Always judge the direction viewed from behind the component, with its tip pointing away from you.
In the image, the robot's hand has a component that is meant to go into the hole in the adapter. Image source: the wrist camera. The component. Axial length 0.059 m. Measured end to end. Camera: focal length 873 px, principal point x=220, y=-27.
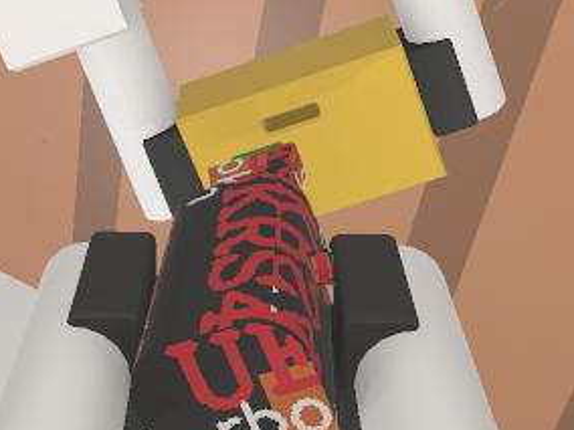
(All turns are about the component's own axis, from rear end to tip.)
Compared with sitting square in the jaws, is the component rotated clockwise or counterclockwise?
Counterclockwise

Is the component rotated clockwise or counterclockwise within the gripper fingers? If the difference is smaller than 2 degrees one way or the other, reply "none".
Counterclockwise
